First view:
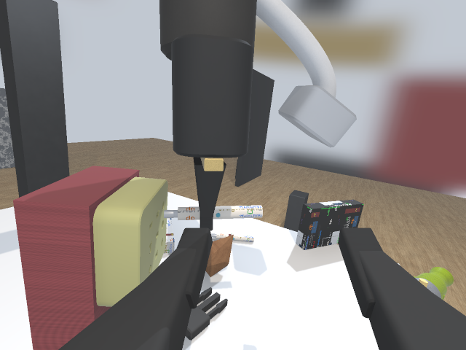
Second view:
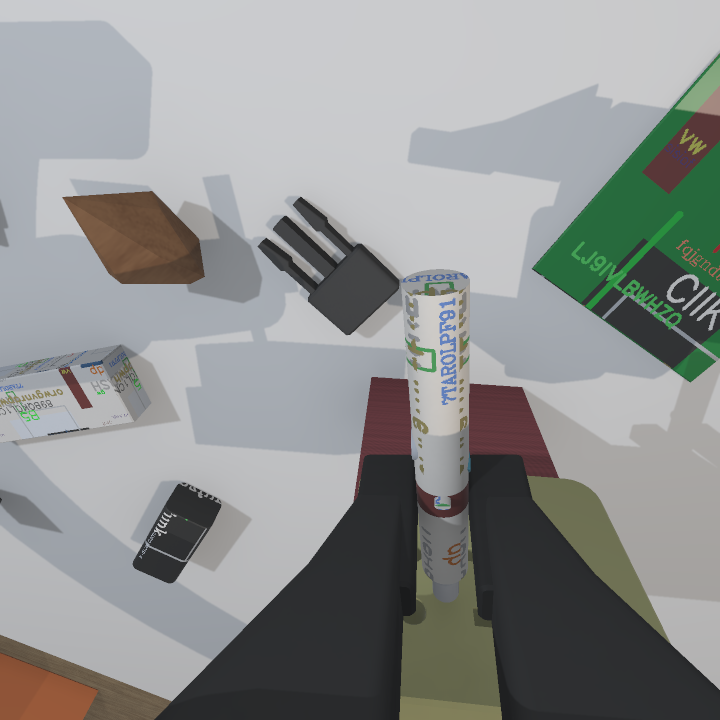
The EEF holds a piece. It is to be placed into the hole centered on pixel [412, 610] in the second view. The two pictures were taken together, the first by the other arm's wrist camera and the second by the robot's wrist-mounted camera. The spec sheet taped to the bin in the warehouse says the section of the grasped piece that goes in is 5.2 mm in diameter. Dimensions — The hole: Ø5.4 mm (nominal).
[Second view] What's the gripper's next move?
Swing the piece's tail end 6.9° right and 4.6° to the far side, pivoting on its tip. Shift the piece 0.59 cm left and 0.45 cm to the near side. Then guide it straight in.
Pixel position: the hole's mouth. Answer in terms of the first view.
(163, 205)
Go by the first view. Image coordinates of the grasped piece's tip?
(164, 214)
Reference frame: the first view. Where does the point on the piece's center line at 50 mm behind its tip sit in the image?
(238, 212)
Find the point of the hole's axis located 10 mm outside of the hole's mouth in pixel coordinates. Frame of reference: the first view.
(178, 206)
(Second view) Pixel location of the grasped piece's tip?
(445, 590)
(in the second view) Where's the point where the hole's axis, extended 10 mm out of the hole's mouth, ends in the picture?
(416, 577)
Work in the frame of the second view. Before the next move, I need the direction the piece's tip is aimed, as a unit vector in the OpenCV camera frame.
[0.11, 0.85, 0.51]
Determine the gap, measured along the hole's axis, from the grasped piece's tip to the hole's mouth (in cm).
0.22 cm
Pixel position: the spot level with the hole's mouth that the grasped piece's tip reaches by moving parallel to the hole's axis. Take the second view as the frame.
(444, 597)
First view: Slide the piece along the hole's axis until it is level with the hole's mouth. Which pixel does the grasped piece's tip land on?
(160, 213)
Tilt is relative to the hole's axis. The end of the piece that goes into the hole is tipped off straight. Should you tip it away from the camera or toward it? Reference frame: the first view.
away
